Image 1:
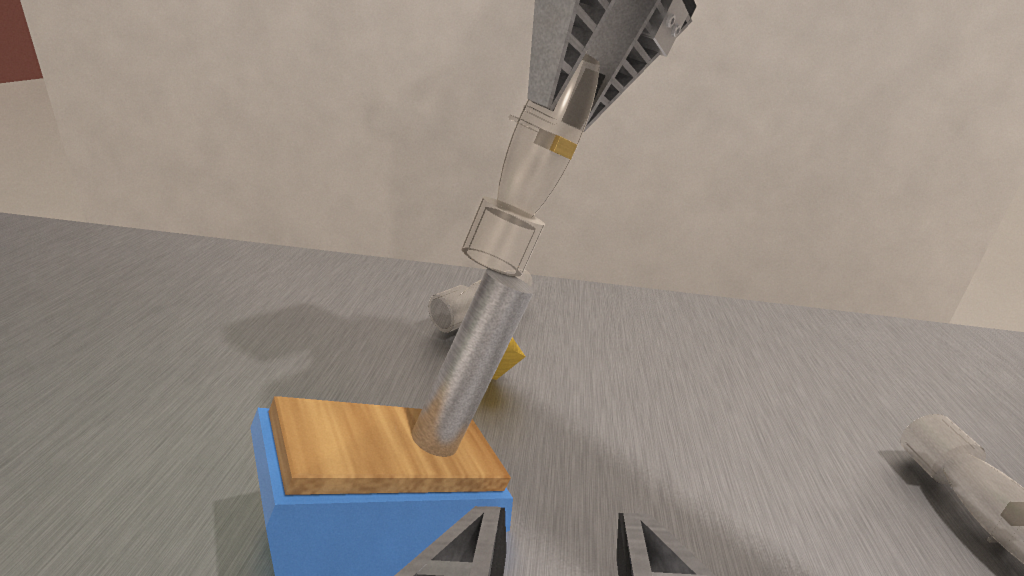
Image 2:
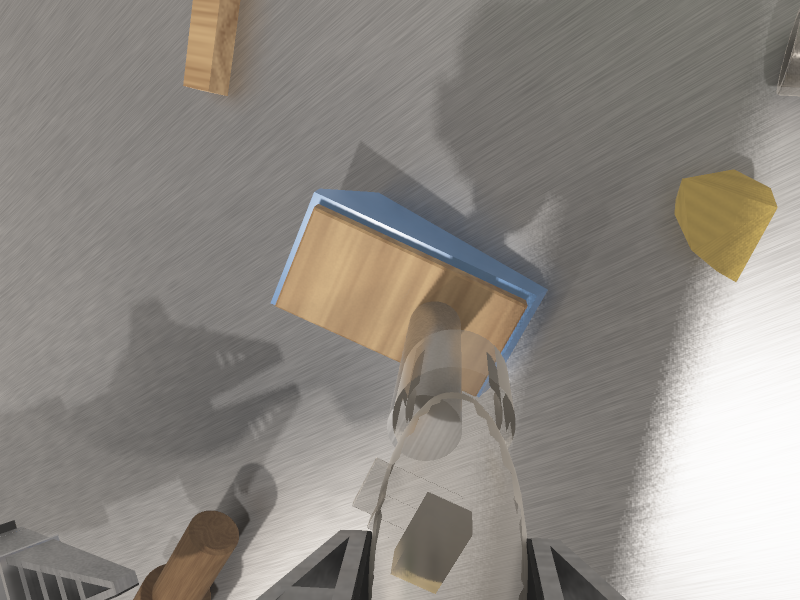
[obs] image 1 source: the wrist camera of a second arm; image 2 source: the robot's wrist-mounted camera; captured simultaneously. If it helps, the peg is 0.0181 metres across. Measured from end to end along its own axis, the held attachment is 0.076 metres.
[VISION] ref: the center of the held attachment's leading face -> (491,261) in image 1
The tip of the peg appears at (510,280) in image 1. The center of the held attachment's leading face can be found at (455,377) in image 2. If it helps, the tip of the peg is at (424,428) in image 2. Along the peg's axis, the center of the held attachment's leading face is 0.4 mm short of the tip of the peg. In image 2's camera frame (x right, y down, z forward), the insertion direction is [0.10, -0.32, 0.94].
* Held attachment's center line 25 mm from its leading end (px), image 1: (519,198)
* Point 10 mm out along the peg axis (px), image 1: (522,254)
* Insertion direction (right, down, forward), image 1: [-0.42, 0.88, 0.24]
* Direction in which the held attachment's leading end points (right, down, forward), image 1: [-0.40, 0.88, 0.24]
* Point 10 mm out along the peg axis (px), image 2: (421,452)
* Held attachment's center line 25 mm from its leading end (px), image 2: (452,435)
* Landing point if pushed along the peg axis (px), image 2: (455,377)
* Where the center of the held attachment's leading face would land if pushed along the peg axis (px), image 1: (491,262)

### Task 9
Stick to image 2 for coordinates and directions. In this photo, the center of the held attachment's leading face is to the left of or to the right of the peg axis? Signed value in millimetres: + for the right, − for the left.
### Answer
6.4

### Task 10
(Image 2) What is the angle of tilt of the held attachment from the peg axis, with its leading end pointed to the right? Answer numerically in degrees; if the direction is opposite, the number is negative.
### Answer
1

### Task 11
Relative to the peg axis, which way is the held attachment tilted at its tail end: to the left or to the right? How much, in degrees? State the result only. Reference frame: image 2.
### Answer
1 degree left

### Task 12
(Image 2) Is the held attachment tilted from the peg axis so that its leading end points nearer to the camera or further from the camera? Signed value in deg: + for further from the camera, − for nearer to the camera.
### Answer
1

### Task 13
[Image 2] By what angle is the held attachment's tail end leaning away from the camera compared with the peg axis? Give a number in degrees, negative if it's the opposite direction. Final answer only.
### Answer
-1

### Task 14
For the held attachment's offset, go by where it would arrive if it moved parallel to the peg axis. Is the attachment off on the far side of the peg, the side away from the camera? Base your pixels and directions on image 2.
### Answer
No
